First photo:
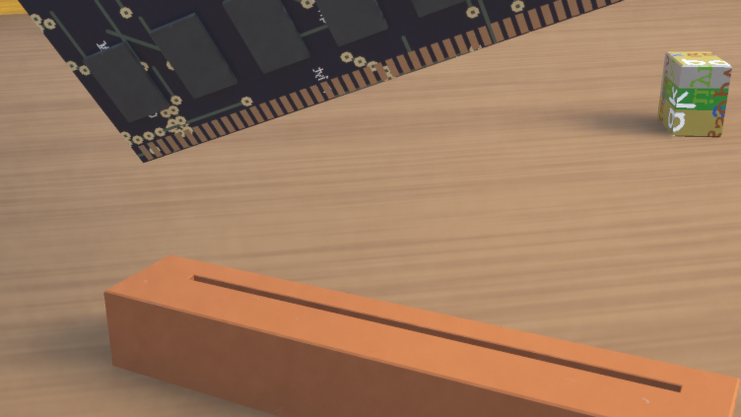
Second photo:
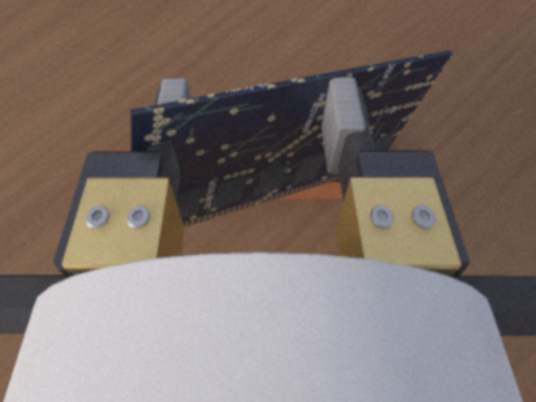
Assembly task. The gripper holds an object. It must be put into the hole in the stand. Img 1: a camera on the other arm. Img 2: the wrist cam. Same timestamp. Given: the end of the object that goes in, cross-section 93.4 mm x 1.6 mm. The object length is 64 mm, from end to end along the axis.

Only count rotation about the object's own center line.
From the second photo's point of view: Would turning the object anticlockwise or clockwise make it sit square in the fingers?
Clockwise

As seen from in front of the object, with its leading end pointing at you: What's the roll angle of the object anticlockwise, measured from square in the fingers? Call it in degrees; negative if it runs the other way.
-22

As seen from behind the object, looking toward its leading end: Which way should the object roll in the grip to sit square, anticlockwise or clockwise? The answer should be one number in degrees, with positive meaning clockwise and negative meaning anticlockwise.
22

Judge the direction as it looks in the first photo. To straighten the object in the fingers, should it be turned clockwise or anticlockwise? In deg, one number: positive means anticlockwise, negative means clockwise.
-22

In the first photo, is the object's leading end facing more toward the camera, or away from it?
Away
